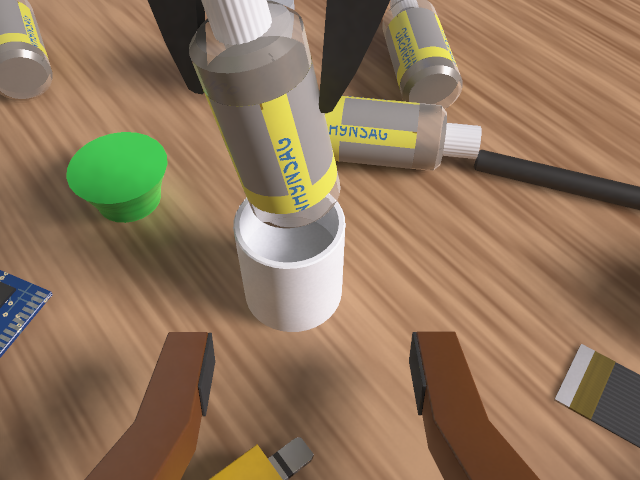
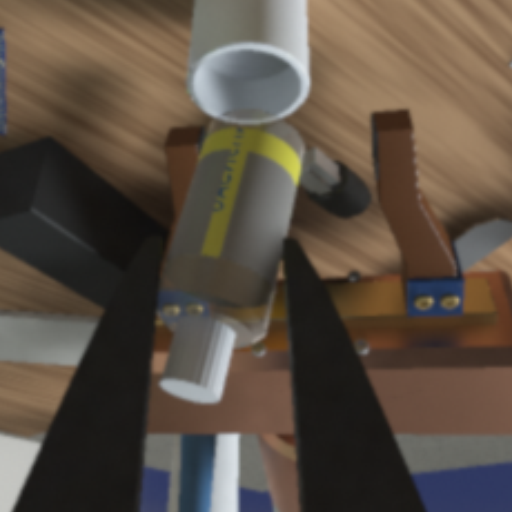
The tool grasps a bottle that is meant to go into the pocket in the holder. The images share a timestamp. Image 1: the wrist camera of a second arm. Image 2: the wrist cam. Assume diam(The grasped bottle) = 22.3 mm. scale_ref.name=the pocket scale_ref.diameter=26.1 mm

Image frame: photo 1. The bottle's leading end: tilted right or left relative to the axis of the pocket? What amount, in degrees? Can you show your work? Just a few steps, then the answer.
Leading end at (296, 198)
50 mm back along its center line: (238, 13)
If it were straight, that would be at (288, 15)
The difference has a component of 49.9 px left
At about 5.54 px/mm, that's 49.9 / 5.54 = 9.0 mm
Its rear end leans asin(9.0 / 50) = 10° that way, so its leading end points right
Answer: 10° right
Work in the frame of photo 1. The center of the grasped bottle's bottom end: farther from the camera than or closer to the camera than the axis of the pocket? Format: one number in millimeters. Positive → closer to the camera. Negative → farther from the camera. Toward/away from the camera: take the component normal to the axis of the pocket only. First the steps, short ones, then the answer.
Photo 1: leading end at (296, 198), pocket at (289, 221)
Photo 2: leading end at (257, 134), pocket at (247, 87)
Let g be the gap along the axis, d the offset away from photo 1's camera, and s the offset to the right in photo 1
s ≈ 2.2 mm
In photo 1 it looks 5.6 mm out along the axis: 0.63 g + 0.78 d - 0.01 s = 5.6
In photo 2 it looks 10.9 mm out along the axis: 0.76 g - 0.64 d - 0.15 s = 10.9
Solving: g = 12.4 mm, d = -2.8 mm
Answer: 2.8
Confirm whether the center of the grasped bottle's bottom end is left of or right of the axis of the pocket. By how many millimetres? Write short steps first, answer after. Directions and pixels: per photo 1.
Leading end at (296, 198), pocket at (289, 221)
Gap along the axis ≈ 12.4 mm
Pushed straight in, it lands at (298, 229)
Its miss has a component of 8.3 px right
Scale that way ≈ 3.83 px/mm
Offset = 8.3 / 3.83 = 2.2 mm
Answer: 2.2 mm right
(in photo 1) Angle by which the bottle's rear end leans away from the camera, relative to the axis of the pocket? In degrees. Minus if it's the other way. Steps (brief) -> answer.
If it were straight, the bottle would be seen about 41° from end-on
It's seen about 45° from end-on
Its rear end leans 45 - 41 = 4° farther from the camera, so its leading end points closer to the camera
Answer: 4
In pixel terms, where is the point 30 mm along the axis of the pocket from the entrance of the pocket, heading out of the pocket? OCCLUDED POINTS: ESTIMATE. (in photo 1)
(284, 137)
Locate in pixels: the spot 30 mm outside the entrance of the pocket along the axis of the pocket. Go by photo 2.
(243, 194)
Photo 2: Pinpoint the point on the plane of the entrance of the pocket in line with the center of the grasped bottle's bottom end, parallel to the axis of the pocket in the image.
(258, 93)
